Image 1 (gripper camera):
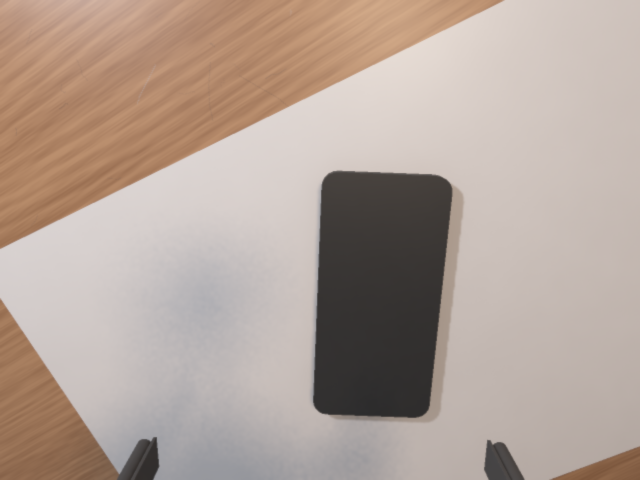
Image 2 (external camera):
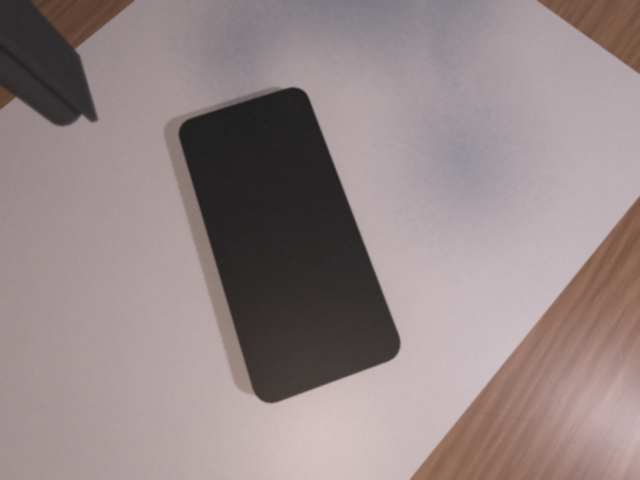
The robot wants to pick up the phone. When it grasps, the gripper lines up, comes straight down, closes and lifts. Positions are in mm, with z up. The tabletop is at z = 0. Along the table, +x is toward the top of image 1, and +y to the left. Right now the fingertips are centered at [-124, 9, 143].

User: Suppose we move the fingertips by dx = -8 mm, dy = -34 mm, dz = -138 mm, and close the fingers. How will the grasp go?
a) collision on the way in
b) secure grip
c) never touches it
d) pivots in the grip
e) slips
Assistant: b

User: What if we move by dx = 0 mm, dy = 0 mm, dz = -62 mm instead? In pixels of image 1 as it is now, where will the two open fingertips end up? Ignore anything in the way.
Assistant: [208, 349] and [435, 351]

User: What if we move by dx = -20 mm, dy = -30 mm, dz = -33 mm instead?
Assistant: [277, 437] and [535, 439]
